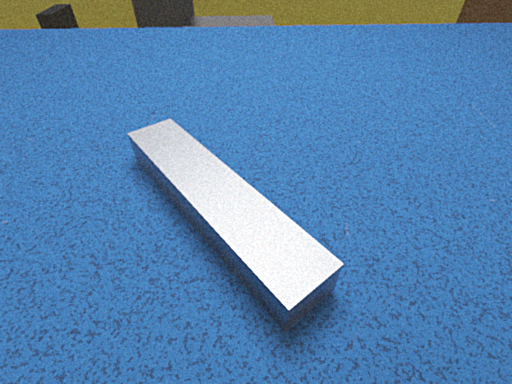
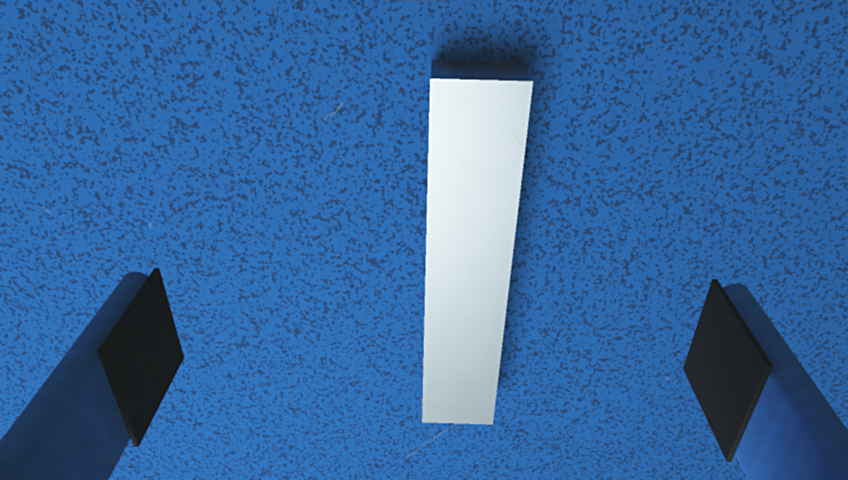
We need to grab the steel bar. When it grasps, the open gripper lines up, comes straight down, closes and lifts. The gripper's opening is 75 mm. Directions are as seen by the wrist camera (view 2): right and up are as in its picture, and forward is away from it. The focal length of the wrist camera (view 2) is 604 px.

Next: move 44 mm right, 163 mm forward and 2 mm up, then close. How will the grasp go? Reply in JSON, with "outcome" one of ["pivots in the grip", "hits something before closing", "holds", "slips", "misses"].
{"outcome": "hits something before closing"}

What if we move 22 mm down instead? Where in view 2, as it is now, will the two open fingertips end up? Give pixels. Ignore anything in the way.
(172, 464) and (696, 477)
